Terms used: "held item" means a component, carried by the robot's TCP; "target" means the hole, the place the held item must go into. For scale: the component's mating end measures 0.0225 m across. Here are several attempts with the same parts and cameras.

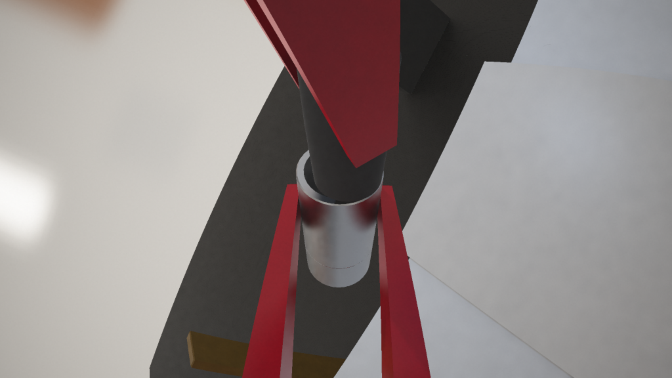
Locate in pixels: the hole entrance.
(339, 169)
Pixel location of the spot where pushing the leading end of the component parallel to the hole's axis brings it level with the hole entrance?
(347, 185)
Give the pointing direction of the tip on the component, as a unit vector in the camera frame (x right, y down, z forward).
[0.02, 0.65, 0.76]

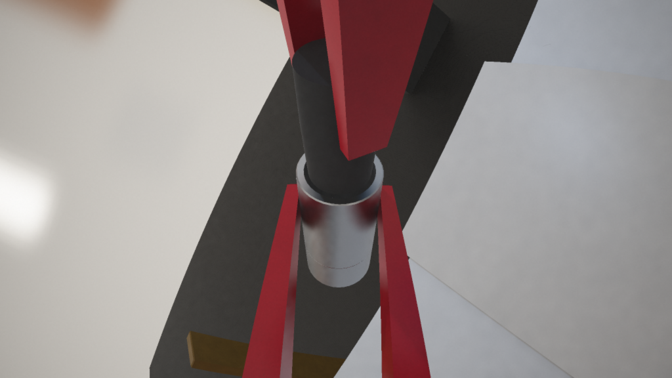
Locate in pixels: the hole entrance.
(339, 169)
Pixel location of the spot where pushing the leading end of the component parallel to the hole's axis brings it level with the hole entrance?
(339, 169)
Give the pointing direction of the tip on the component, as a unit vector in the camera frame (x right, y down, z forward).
[0.00, 0.62, 0.78]

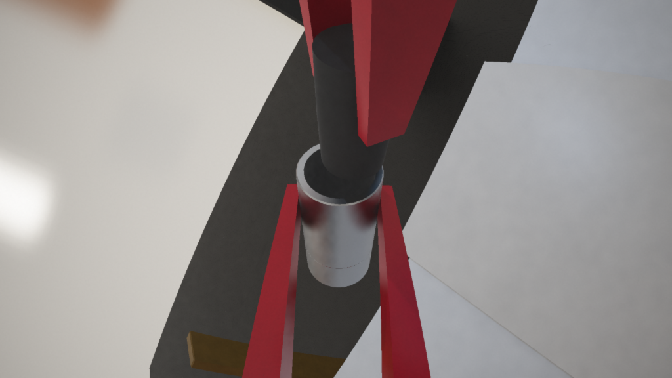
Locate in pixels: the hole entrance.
(339, 169)
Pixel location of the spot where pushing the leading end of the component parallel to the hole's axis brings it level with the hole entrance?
(352, 161)
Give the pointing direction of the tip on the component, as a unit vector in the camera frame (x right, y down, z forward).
[-0.02, 0.59, 0.80]

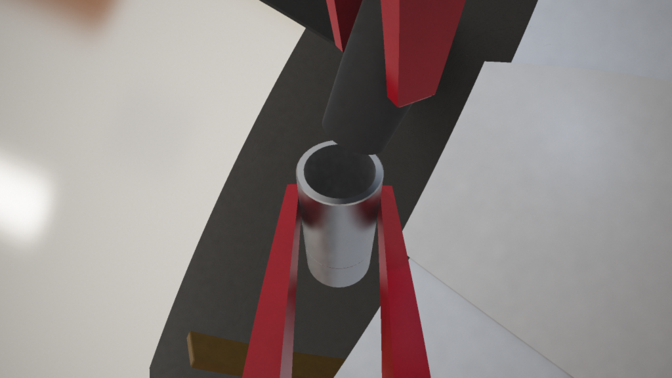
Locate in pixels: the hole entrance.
(339, 169)
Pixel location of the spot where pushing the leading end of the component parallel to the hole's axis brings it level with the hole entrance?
(353, 164)
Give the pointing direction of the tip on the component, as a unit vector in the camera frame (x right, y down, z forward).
[-0.33, 0.69, 0.64]

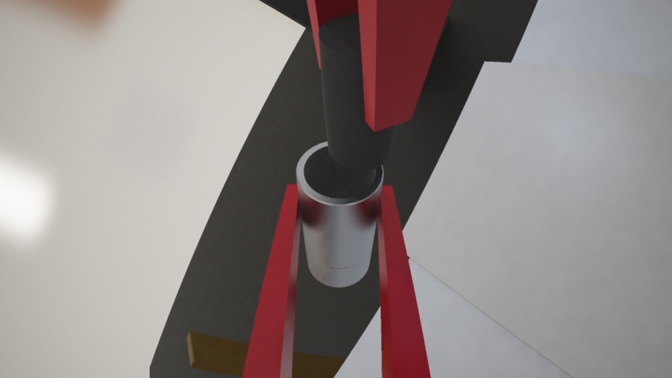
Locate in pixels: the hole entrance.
(339, 169)
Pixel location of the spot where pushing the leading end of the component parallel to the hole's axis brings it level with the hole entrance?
(359, 156)
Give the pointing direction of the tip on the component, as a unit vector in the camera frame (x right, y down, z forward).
[0.00, 0.62, 0.78]

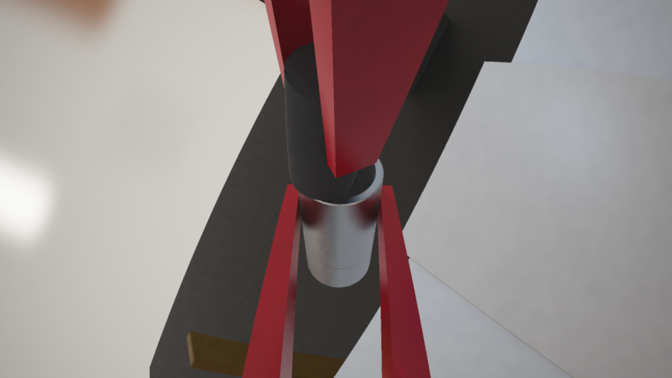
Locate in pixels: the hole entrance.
(339, 169)
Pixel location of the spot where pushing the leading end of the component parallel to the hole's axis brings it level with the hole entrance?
(322, 176)
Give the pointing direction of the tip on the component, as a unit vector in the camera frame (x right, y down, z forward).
[-0.11, 0.54, 0.83]

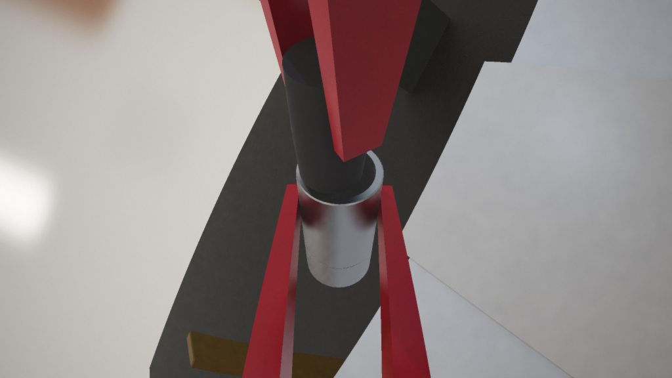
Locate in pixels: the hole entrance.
(339, 169)
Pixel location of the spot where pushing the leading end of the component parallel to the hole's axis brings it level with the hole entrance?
(331, 169)
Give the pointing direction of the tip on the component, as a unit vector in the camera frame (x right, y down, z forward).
[-0.02, 0.60, 0.80]

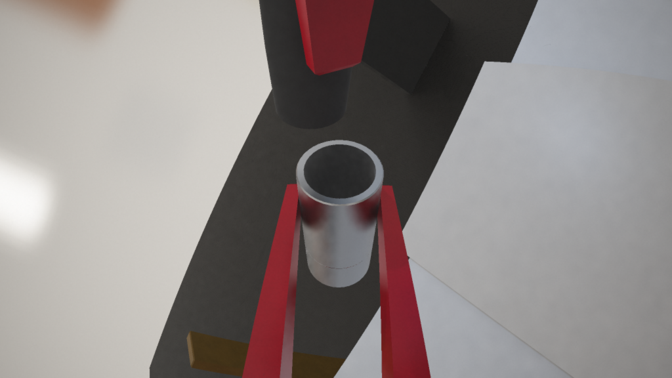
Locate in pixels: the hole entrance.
(339, 169)
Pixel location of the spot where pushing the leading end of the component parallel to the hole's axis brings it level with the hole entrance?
(314, 159)
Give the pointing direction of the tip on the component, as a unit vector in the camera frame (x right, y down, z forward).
[-0.03, 0.61, 0.79]
